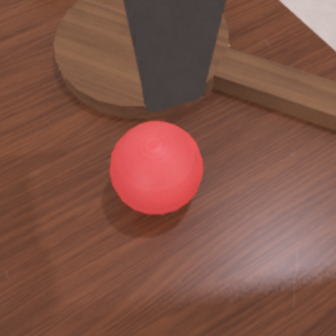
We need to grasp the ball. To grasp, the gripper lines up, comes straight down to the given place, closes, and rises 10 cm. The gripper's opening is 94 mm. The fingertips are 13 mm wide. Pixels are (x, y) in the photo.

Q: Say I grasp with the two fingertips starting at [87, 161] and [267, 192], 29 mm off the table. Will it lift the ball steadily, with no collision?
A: Yes.
